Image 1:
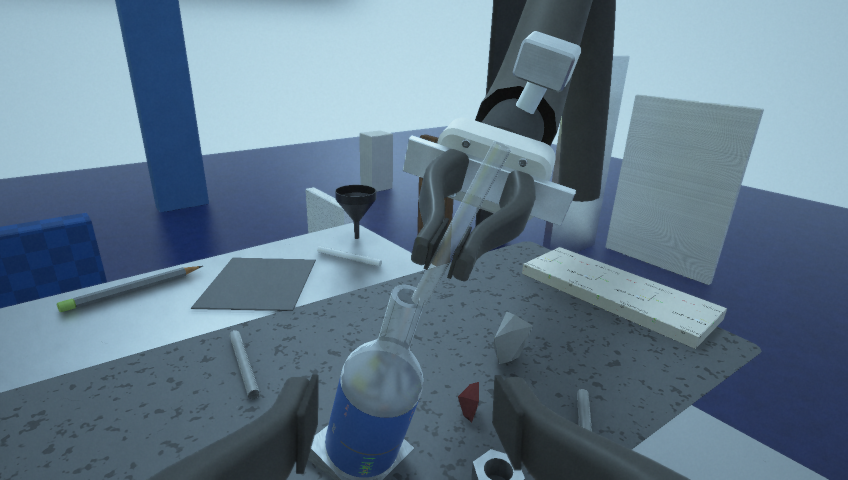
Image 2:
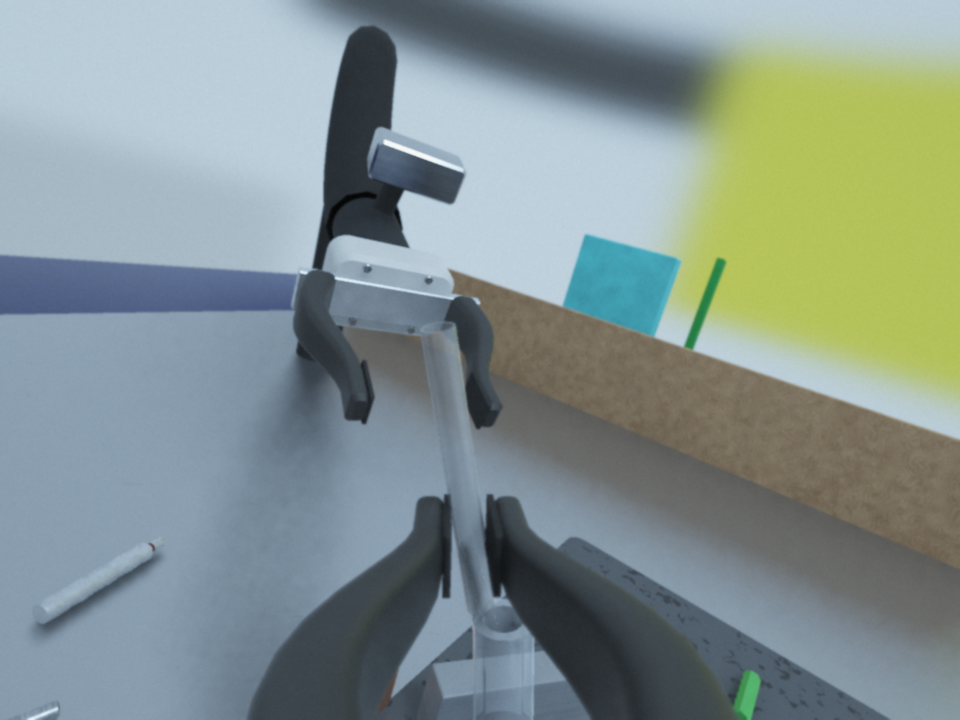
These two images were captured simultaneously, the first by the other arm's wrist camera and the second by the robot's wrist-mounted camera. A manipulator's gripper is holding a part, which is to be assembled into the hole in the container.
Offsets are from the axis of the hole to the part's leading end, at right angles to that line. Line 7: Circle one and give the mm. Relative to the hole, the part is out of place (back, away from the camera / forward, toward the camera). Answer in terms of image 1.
Forward, toward the camera, 3.9 mm
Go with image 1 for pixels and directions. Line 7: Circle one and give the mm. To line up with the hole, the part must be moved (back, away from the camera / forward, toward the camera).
Back, away from the camera, 3.9 mm
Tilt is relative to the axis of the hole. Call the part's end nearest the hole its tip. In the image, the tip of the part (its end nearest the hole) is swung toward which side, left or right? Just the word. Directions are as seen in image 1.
left
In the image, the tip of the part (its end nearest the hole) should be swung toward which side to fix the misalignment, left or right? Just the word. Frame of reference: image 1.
right
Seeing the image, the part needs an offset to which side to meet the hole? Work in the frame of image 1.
The left
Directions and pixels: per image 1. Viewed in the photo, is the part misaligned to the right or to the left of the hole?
Right
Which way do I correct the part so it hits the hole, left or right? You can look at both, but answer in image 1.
left
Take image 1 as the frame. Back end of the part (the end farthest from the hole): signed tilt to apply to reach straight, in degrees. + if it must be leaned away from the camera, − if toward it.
-9°
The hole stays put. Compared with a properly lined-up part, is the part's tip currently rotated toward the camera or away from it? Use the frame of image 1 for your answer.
The tip is rotated 9° toward the camera.
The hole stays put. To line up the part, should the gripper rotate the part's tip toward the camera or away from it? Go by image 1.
Rotate the tip 9° away from the camera.
